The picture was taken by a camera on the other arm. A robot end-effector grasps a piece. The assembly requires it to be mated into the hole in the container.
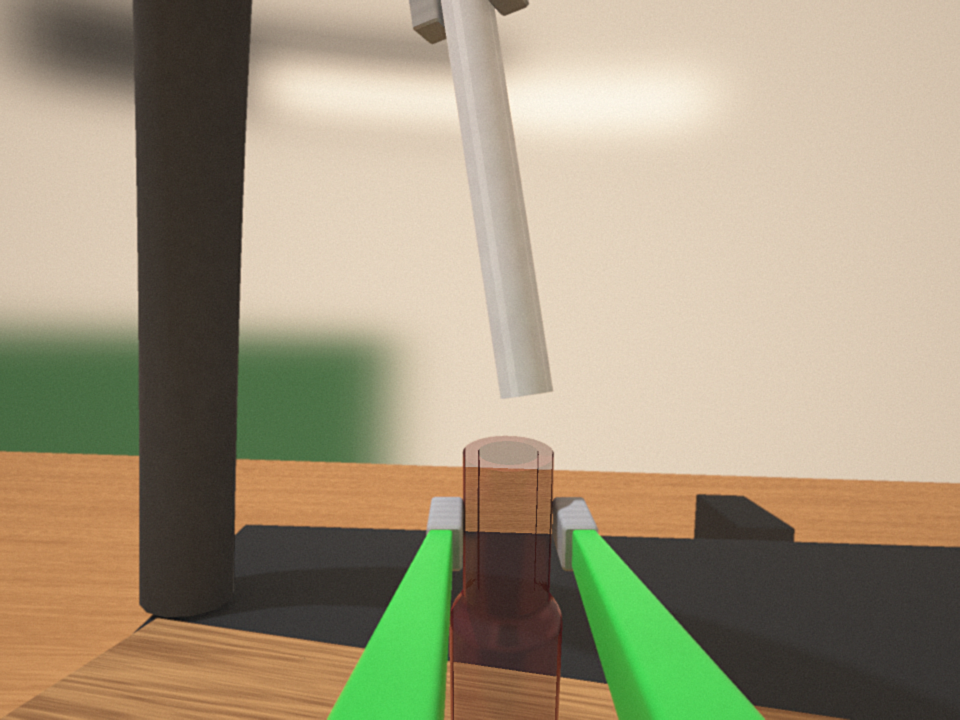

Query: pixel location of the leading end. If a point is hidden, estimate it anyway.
(526, 395)

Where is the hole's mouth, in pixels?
(508, 452)

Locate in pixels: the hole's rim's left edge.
(477, 451)

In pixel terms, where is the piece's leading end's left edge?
(500, 399)

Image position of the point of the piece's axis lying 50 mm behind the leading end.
(490, 153)

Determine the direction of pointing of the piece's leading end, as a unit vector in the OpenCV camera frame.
[0.15, 0.99, -0.04]

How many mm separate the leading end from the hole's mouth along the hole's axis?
10.4 mm

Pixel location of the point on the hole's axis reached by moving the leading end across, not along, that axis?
(509, 402)

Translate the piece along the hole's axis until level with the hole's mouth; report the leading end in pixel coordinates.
(525, 443)

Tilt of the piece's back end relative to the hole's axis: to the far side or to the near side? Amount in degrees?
Far side, 17.0 degrees

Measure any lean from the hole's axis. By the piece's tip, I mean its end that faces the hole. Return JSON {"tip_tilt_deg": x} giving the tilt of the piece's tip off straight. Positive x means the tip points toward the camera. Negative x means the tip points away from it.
{"tip_tilt_deg": 17.0}

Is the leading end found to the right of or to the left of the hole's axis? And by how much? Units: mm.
Right, 3.5 mm

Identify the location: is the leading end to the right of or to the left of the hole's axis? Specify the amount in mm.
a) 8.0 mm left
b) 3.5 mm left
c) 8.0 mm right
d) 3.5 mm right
d

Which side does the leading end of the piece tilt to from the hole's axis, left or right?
Right

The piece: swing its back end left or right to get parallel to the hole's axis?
Right

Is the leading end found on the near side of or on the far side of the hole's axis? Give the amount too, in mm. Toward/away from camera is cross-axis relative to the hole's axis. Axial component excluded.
Far side, 5.1 mm

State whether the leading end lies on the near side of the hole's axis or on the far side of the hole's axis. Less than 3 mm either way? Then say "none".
Far side

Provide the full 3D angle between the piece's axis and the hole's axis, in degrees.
19.5 degrees
